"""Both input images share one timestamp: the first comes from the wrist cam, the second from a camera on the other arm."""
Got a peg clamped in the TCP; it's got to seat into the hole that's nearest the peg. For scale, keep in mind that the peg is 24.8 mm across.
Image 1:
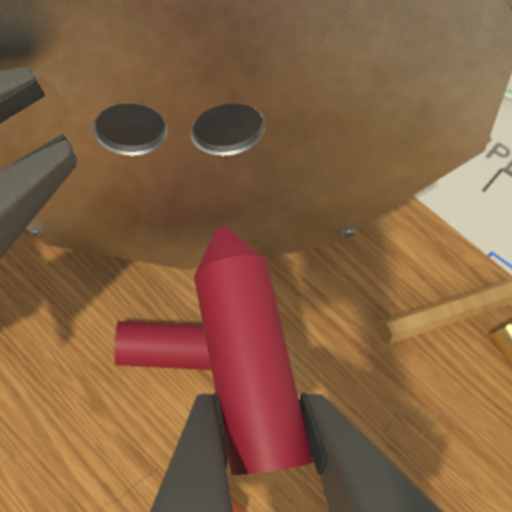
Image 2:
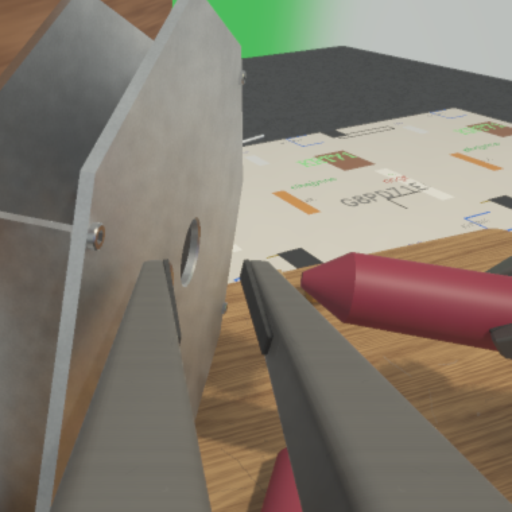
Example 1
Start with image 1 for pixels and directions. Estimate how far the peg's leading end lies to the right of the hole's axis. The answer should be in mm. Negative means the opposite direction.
-3.8

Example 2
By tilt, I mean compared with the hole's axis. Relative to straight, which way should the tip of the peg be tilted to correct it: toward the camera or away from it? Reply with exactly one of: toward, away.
away

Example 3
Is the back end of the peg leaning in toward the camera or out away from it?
away

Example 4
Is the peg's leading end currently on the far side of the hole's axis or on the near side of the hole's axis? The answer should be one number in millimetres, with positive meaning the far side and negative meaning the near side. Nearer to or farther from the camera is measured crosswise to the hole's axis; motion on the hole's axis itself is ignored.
-0.7

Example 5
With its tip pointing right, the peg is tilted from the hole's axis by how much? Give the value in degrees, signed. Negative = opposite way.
-8
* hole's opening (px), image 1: (227, 131)
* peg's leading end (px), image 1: (221, 230)
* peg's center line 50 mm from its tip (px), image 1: (251, 372)
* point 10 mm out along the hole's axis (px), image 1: (228, 154)
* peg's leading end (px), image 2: (301, 279)
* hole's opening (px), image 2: (191, 252)
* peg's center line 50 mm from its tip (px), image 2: (460, 306)
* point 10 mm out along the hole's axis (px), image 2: (216, 257)
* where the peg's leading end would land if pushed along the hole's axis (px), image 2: (188, 256)
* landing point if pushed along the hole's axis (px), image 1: (217, 131)
